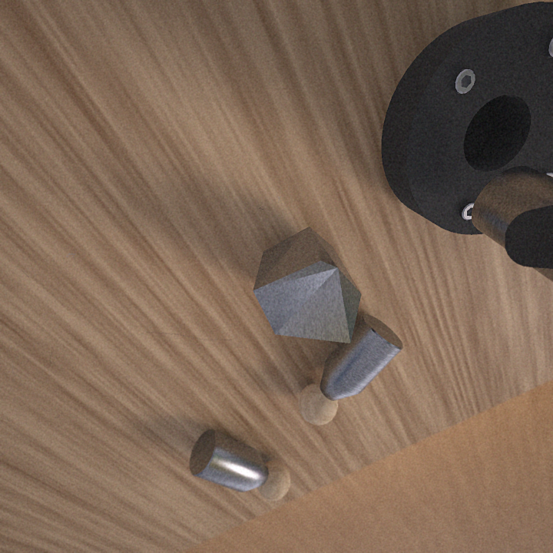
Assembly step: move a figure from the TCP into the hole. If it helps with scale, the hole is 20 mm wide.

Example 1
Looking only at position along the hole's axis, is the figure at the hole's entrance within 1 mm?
no
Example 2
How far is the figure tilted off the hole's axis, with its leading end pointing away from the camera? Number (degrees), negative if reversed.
-6
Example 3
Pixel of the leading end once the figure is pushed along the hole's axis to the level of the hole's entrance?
(473, 188)
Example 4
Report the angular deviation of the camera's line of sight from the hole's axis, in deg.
41°
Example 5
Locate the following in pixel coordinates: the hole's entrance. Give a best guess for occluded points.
(497, 135)
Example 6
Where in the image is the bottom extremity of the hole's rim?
(479, 171)
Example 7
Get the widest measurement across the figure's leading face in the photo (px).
77 px
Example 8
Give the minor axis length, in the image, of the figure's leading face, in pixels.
42 px
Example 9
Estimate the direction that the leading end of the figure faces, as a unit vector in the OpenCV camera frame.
[-0.24, -0.59, 0.77]
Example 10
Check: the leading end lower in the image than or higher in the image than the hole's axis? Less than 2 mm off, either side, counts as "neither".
lower
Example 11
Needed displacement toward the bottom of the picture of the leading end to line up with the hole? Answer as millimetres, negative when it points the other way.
-15
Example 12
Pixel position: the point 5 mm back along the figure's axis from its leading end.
(517, 208)
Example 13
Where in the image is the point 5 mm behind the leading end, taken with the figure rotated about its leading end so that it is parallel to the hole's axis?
(517, 205)
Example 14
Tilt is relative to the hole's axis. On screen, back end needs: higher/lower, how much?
Higher, 7°
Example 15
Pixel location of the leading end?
(502, 199)
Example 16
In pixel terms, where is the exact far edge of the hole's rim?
(524, 143)
